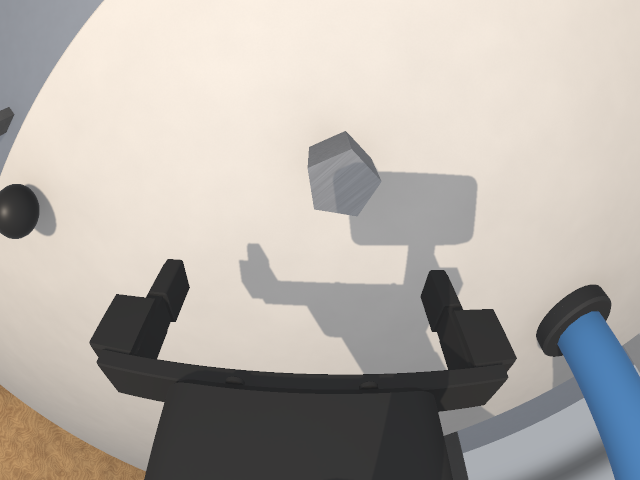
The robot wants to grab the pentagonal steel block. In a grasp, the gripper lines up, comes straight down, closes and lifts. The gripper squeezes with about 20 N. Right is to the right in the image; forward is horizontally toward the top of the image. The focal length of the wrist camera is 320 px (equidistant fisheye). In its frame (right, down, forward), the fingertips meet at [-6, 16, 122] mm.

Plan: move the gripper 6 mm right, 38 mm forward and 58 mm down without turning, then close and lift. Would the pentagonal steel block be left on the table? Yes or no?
Yes

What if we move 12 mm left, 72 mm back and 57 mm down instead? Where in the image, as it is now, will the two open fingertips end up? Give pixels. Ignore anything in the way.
[222, 299] and [363, 306]

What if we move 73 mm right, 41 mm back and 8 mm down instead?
[359, 327] and [520, 321]

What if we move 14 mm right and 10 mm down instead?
[223, 258] and [446, 267]

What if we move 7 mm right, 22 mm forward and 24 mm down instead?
[209, 196] and [435, 207]
